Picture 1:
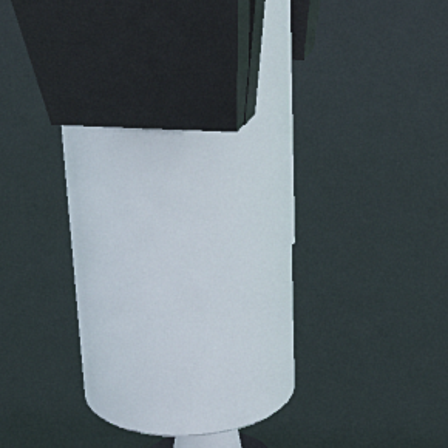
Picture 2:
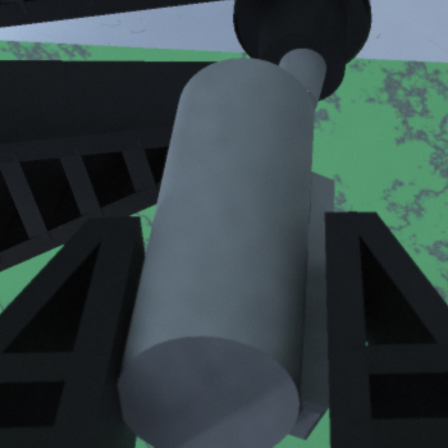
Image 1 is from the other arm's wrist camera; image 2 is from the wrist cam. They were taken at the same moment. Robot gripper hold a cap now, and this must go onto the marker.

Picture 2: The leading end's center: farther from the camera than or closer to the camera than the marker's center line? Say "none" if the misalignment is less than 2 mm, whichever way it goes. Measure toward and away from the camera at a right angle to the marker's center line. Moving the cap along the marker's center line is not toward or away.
none

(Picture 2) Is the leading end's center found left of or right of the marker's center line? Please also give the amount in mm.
Left, 5.9 mm

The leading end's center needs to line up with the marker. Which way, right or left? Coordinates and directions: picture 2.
Right
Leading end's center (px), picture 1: (190, 390)
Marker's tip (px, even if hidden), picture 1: (205, 374)
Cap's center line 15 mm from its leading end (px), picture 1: (179, 180)
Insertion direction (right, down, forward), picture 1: [0.00, 0.92, 0.40]
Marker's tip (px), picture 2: (302, 102)
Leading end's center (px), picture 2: (246, 114)
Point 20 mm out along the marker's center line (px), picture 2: (302, 225)
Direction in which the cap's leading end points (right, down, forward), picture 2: [0.02, -0.56, 0.83]
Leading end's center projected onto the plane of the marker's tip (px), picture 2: (246, 107)
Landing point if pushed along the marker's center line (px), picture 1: (191, 407)

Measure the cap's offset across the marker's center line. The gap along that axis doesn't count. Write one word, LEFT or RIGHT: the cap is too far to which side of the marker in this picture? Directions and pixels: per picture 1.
LEFT
